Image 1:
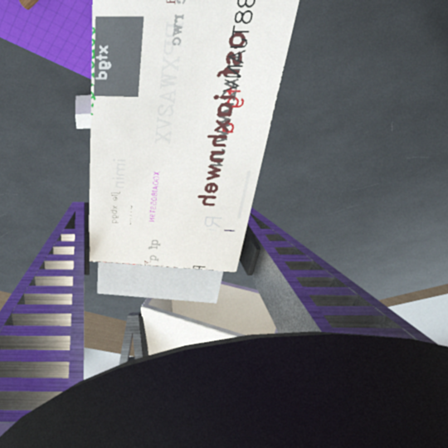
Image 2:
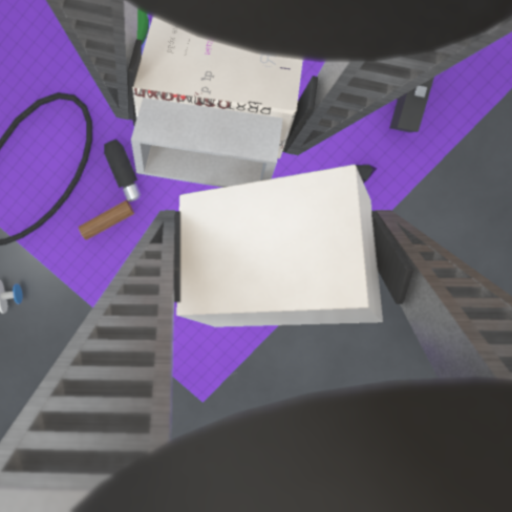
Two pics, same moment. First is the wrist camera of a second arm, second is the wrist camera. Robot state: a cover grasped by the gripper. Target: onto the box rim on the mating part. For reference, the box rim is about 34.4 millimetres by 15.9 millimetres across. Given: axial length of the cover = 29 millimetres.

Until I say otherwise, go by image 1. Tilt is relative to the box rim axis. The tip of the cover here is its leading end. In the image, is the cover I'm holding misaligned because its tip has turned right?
No
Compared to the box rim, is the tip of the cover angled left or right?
Left.
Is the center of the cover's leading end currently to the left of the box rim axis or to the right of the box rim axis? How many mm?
Right, 18 mm
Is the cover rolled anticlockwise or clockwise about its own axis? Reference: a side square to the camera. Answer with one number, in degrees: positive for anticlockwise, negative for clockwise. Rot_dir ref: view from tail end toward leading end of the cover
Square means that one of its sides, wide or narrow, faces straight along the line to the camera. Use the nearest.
17
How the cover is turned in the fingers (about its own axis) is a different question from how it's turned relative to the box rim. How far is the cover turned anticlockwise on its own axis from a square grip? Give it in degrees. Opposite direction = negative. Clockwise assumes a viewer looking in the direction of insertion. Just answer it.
27
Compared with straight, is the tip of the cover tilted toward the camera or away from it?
The tip is tilted 8° toward the camera.
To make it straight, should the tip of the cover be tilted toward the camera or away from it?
The tip should be tilted 8° away from the camera.
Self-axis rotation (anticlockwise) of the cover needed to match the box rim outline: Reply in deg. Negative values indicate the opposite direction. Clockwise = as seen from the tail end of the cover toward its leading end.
-27
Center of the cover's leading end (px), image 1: (213, 302)
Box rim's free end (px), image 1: (154, 281)
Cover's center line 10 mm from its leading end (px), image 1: (213, 324)
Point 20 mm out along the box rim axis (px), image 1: (149, 330)
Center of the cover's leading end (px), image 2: (274, 196)
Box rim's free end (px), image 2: (201, 168)
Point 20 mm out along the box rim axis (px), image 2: (186, 241)
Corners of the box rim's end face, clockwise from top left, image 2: (131, 139), (276, 162), (266, 194), (136, 173)
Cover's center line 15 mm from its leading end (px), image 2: (276, 257)
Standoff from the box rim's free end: 5 mm
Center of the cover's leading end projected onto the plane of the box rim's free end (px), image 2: (277, 177)
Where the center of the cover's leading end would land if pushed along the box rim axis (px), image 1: (216, 289)
